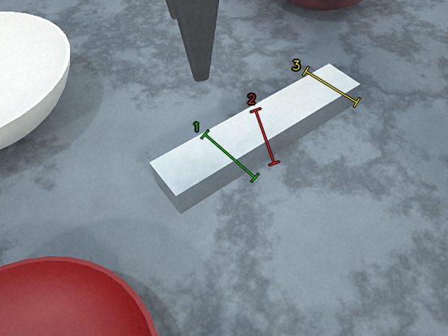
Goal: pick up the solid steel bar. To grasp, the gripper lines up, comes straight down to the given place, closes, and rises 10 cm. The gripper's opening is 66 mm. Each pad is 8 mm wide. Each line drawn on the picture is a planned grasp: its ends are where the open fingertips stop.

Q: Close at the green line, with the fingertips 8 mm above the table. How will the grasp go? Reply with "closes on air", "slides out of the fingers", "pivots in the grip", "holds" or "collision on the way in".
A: pivots in the grip
